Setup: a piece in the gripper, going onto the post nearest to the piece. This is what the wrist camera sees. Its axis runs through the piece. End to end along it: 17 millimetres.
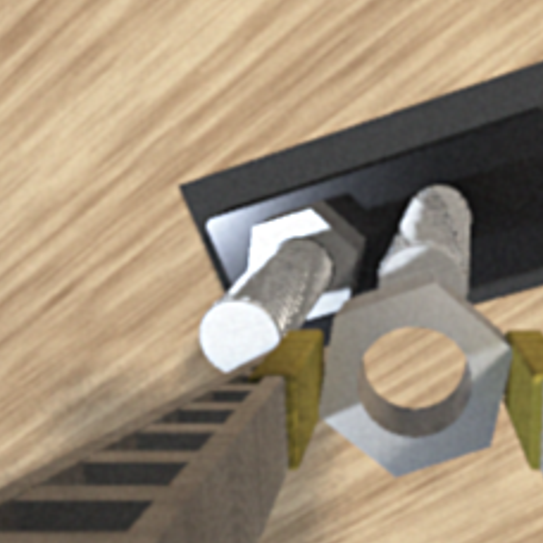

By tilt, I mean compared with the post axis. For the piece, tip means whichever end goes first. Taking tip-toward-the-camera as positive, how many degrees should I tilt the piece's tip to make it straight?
9 degrees
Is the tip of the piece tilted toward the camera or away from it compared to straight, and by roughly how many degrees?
Away from the camera, 9°
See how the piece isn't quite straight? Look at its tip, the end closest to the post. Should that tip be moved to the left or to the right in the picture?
Right
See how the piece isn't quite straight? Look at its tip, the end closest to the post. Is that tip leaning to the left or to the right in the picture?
Left
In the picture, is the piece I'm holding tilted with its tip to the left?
Yes
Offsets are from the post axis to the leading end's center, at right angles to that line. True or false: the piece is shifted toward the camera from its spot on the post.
False
